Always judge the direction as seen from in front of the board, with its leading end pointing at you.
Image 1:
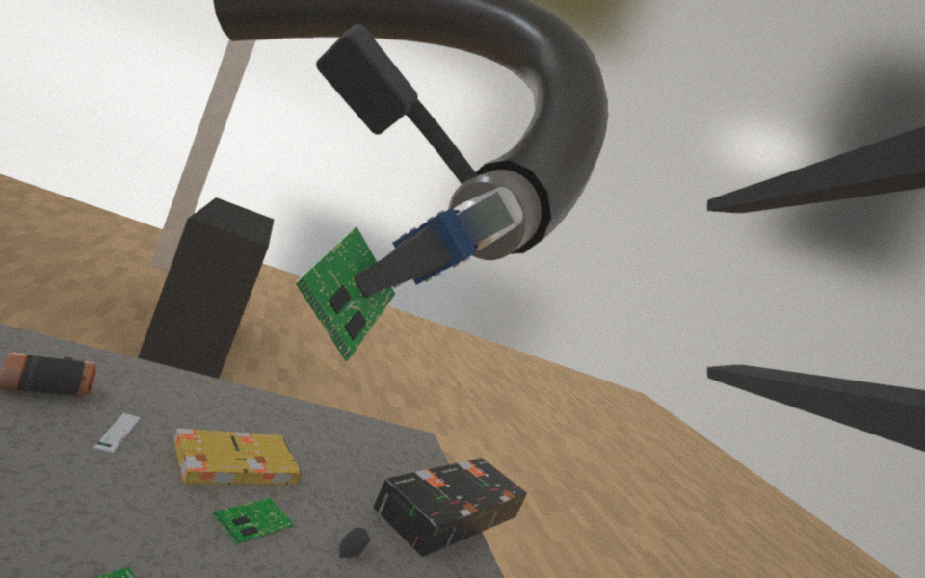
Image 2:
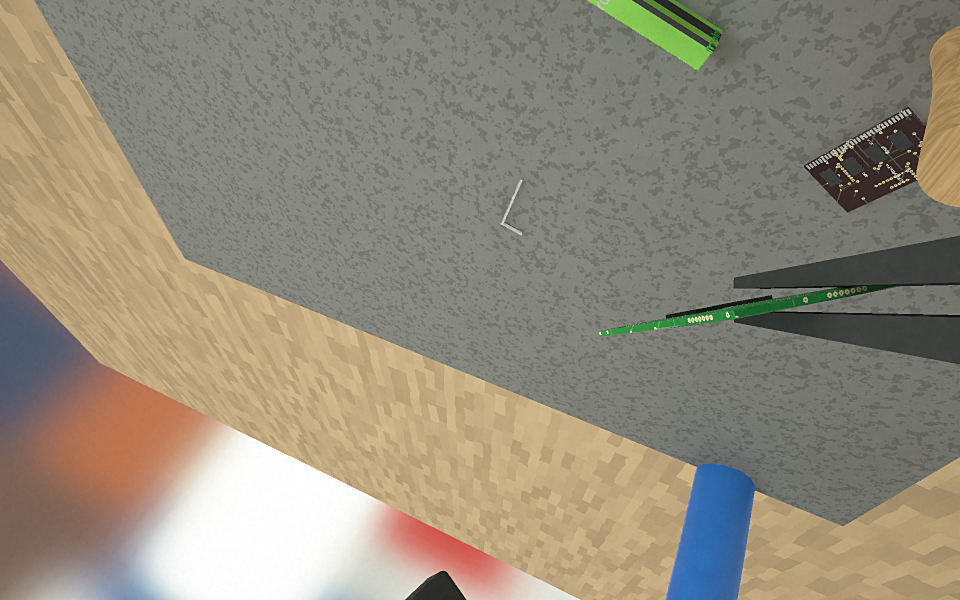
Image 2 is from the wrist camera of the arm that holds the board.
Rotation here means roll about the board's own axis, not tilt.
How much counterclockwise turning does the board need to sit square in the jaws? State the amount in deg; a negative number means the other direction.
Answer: 9.8
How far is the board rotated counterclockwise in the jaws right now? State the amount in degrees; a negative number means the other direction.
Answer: -9.8
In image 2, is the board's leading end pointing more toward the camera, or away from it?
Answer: Away
